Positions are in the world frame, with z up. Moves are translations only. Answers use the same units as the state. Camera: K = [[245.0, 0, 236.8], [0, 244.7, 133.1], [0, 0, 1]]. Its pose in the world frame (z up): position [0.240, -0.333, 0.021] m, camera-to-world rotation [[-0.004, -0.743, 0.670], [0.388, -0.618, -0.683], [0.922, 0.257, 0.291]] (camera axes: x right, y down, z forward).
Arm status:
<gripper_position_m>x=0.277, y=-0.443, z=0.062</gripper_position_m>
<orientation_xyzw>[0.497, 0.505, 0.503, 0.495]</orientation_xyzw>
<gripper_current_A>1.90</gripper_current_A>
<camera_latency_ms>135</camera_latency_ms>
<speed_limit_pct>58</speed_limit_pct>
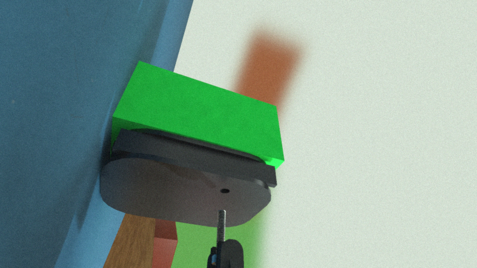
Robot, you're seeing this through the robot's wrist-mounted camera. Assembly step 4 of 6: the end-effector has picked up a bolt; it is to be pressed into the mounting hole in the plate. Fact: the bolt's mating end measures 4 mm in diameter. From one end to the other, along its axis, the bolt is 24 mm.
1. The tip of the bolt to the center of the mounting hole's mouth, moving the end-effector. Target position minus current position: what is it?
x=0.009, y=0.004, z=0.000

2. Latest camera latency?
135 ms
